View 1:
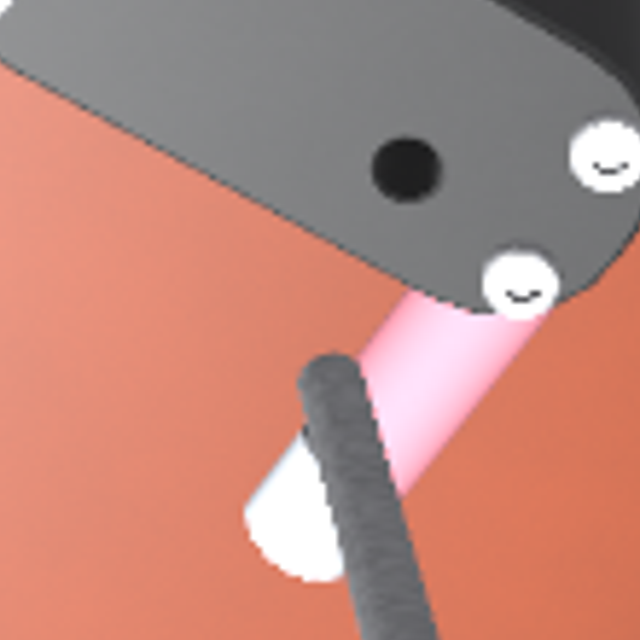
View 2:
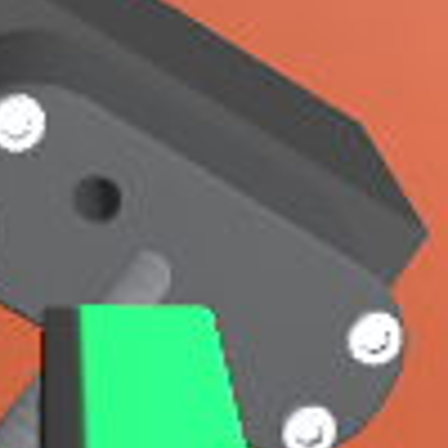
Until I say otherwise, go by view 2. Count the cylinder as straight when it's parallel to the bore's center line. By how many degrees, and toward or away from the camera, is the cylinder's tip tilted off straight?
7 degrees, away from the camera.

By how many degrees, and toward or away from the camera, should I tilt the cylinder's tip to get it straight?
7 degrees, toward the camera.

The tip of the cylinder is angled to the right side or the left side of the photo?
It is angled to the right side.

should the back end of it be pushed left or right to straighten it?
right

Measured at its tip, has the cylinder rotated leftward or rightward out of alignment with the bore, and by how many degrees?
Rightward, 12°

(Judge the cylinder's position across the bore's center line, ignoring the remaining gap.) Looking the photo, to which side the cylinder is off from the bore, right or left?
Right
